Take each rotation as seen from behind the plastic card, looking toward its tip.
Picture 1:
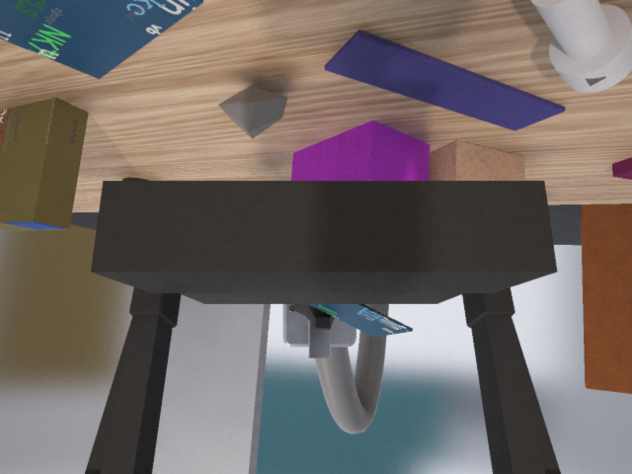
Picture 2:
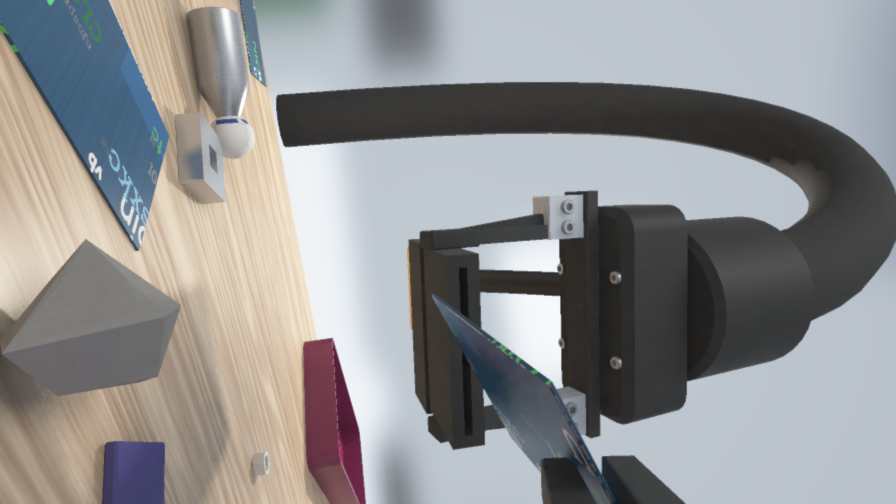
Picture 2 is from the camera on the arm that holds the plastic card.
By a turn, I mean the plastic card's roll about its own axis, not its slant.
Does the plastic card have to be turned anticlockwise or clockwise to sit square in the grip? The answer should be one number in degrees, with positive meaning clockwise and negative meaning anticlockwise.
26.6
